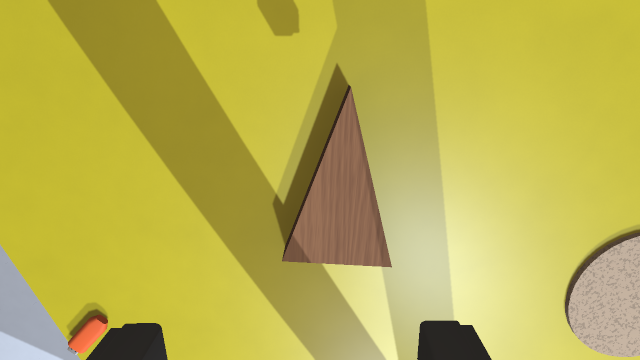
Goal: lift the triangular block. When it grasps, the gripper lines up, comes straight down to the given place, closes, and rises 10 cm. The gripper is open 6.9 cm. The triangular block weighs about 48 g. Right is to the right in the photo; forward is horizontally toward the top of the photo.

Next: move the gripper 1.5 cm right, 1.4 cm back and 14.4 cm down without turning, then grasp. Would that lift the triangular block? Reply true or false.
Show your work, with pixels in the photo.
Open fingertips: [280, 201] and [384, 199]
Their height above the table: 0.2 cm
Way in: clear.
The fingers overlap it by 1.8 cm from their tips.
Width at the pads: 5.0 cm
Once gripped, the pads press on it about 20° from head-on.
Weight: about 48 g
Center of mass: [340, 205], 0.1 cm horizontally from the middle of where it's gripped
The pads can hold that.
Answer: true
